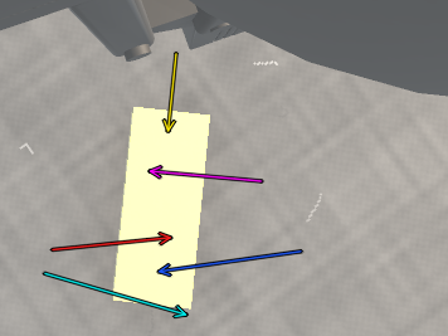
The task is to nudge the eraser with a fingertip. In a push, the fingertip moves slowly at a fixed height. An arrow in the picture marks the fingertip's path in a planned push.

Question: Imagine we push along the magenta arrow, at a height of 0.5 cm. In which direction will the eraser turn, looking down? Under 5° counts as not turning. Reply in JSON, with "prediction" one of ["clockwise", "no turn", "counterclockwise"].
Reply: {"prediction": "counterclockwise"}
